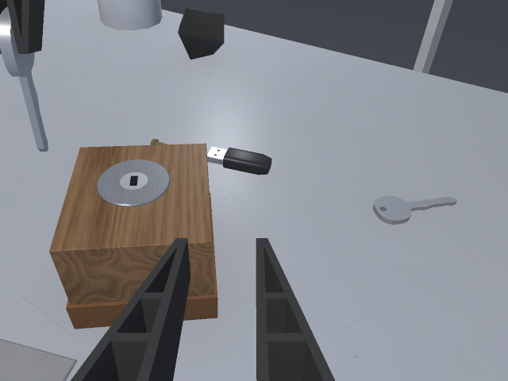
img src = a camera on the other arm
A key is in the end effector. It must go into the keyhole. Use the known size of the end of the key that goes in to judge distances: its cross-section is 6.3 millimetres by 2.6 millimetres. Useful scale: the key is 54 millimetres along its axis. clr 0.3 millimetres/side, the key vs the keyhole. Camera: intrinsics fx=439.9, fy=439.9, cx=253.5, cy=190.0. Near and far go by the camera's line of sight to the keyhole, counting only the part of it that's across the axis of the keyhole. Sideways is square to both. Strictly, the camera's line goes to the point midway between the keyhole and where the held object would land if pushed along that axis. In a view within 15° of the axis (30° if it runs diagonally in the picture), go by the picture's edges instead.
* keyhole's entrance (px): x=133, y=180
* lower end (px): x=44, y=150
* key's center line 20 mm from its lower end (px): x=33, y=105
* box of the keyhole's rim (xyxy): [129, 175, 138, 185]
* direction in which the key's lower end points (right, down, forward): [-0.11, 0.75, 0.65]
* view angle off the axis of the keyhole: 51°
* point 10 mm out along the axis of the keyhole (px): x=130, y=163
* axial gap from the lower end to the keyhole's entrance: 22.7 mm
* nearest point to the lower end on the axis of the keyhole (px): x=126, y=138
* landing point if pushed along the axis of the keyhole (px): x=58, y=192
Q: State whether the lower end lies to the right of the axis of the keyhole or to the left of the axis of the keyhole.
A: left
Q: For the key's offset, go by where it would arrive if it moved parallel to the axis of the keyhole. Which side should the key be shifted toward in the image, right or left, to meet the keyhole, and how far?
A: Right, 31.6 mm
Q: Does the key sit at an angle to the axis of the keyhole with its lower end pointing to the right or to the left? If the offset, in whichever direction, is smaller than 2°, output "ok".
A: left
